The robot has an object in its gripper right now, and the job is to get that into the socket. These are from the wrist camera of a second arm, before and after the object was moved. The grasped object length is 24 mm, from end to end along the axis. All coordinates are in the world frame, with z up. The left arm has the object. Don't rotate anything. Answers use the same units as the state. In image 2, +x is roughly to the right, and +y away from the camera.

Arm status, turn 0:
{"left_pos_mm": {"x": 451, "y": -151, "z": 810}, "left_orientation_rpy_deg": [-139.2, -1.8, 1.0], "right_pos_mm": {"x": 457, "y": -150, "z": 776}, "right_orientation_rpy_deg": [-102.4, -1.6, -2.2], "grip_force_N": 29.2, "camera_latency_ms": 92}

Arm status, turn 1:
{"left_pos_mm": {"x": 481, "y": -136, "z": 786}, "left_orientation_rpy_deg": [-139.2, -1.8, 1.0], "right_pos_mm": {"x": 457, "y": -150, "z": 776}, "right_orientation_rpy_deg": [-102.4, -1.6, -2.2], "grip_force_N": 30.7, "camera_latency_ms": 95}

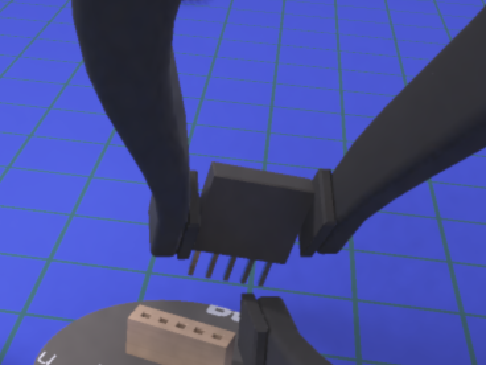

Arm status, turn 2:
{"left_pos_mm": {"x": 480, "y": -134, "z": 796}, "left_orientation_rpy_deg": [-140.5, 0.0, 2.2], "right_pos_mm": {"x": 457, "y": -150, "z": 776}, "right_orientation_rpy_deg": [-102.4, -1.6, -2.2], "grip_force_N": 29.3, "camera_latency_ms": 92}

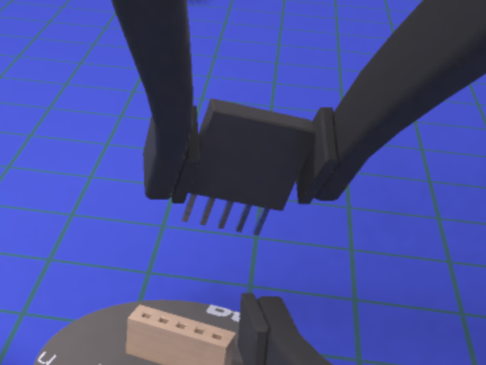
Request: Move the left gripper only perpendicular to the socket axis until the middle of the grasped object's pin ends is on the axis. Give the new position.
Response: {"x": 473, "y": -146, "z": 796}
